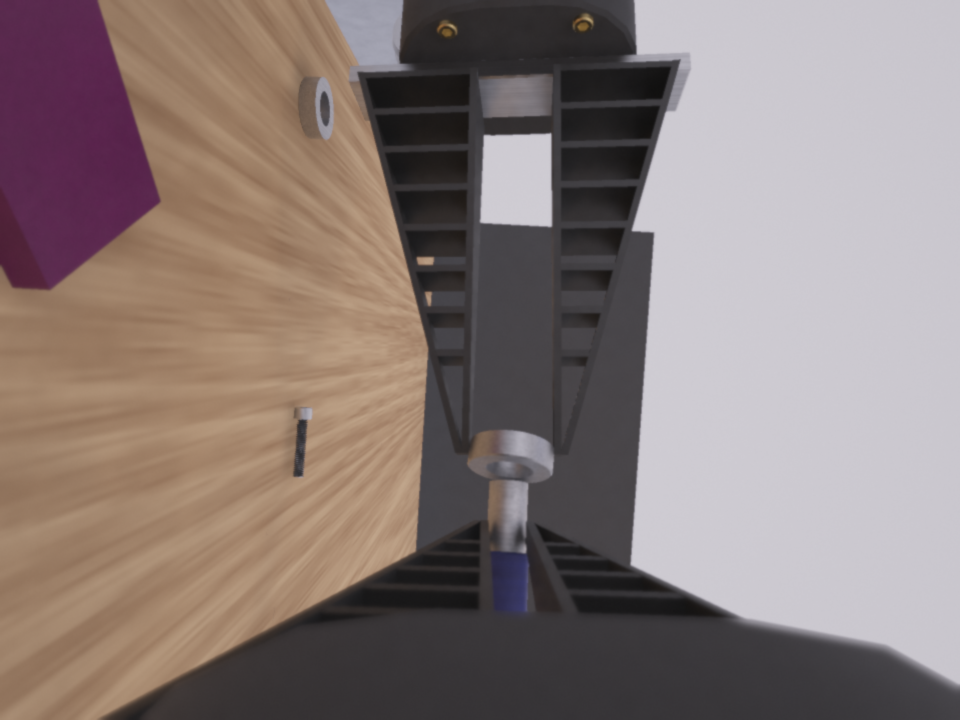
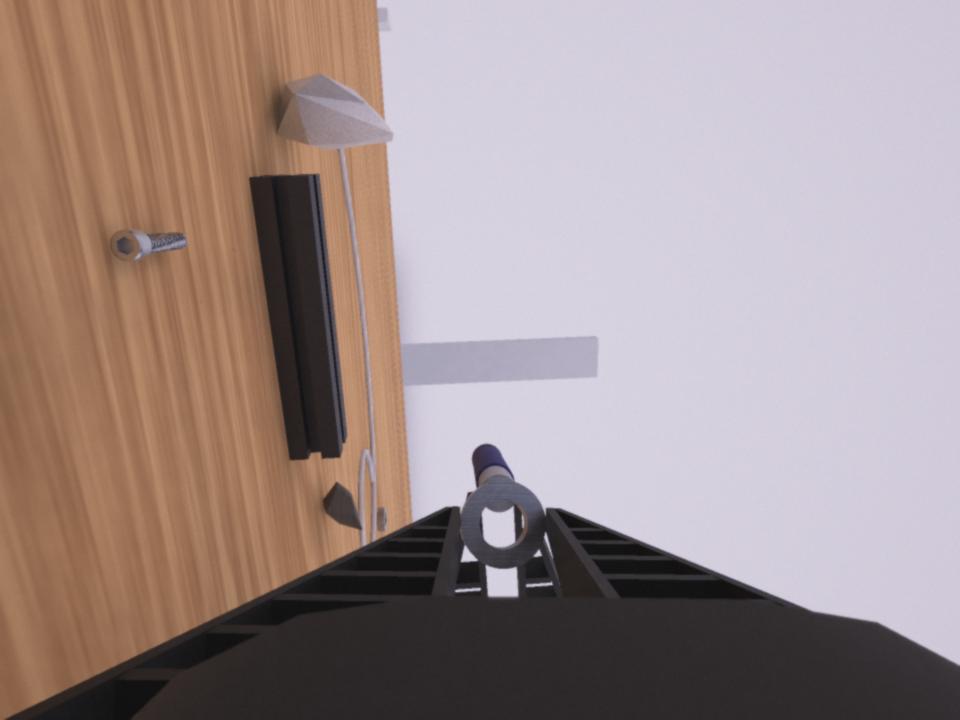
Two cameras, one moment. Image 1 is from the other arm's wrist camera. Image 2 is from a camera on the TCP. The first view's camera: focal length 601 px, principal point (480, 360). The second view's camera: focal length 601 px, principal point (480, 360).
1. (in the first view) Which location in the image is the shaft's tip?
(508, 482)

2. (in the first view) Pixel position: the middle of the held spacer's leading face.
(509, 470)

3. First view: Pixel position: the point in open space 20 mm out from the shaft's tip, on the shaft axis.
(512, 402)

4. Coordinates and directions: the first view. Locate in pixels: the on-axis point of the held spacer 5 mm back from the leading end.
(511, 449)

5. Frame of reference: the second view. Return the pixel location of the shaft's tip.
(499, 493)

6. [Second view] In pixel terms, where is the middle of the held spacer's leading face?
(500, 522)

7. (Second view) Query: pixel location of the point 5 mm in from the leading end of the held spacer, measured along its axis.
(503, 523)

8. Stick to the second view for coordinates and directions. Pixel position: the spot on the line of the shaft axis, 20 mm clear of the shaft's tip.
(504, 509)

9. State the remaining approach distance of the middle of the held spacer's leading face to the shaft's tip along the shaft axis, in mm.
2.1 mm

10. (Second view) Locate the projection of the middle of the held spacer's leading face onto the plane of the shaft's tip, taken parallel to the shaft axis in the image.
(500, 520)

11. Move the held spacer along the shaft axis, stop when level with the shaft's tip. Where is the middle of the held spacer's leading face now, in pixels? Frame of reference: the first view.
(509, 479)

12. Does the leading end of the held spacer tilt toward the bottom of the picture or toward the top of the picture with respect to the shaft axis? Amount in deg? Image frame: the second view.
10 deg down

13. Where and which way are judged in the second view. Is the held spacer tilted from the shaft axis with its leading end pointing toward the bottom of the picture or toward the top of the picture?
down

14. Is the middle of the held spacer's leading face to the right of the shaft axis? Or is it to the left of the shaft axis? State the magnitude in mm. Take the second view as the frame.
0.2 mm right

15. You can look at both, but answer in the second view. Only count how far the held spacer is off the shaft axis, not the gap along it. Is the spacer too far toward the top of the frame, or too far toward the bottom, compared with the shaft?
Too far toward the bottom

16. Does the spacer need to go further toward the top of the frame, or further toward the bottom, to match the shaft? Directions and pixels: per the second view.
Further toward the top

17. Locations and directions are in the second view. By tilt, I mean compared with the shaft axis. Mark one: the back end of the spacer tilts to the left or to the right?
right

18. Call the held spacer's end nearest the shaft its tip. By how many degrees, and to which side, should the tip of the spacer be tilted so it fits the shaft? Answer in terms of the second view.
3° to the right
